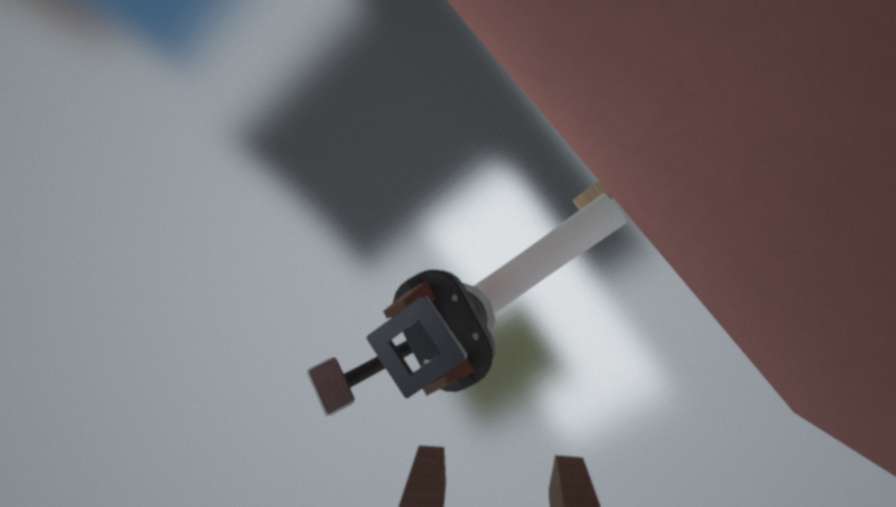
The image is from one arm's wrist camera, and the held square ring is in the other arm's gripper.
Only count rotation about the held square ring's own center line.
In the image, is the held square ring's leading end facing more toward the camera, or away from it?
Toward
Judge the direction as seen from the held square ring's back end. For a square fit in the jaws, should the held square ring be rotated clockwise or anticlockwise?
Anticlockwise
